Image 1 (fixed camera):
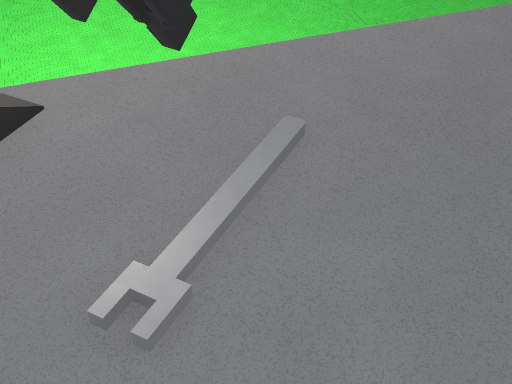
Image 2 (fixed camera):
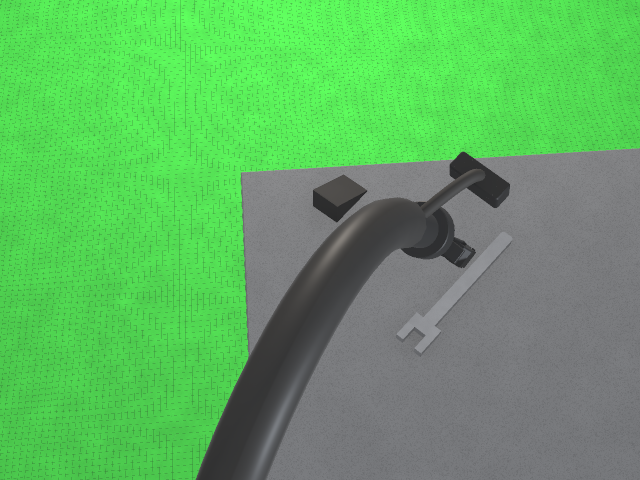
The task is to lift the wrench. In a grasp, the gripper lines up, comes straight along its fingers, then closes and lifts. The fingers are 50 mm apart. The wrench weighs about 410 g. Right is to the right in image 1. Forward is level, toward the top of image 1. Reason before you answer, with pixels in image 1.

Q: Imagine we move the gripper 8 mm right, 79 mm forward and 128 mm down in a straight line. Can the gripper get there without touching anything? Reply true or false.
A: Path of the gripper's tip: (131, 17) to (184, 133)
Height above the table: 148 mm to 20 mm
Nothing is in the way.
Answer: true
